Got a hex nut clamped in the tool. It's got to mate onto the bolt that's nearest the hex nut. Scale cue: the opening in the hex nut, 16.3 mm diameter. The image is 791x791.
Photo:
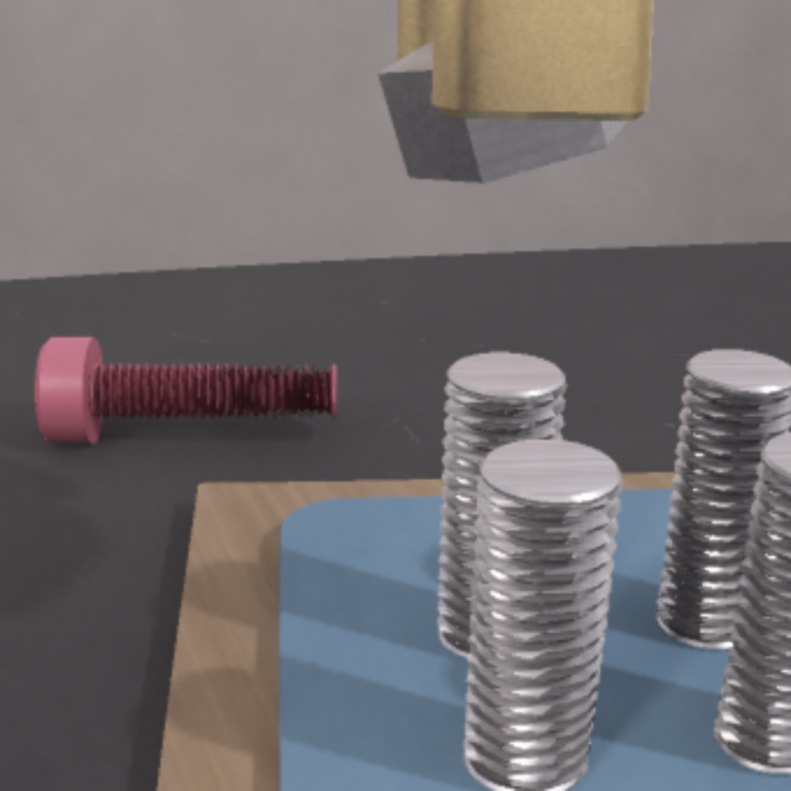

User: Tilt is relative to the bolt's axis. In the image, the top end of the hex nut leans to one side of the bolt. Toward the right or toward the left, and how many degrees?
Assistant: Toward the left, 17°

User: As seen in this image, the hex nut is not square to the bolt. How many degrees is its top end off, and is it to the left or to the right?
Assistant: 17 degrees, to the left

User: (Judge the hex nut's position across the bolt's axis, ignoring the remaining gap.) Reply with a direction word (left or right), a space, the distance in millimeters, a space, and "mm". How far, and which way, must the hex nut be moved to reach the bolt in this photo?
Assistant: left 1.0 mm

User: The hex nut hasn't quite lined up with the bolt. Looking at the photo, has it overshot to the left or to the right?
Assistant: It has overshot to the right.

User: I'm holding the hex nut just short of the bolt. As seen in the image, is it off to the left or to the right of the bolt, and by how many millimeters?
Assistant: To the right, 1.0 mm

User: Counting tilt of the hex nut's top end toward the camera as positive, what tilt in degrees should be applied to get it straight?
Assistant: -4°

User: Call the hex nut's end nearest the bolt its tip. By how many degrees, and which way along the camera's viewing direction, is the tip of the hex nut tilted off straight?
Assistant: 4° away from the camera
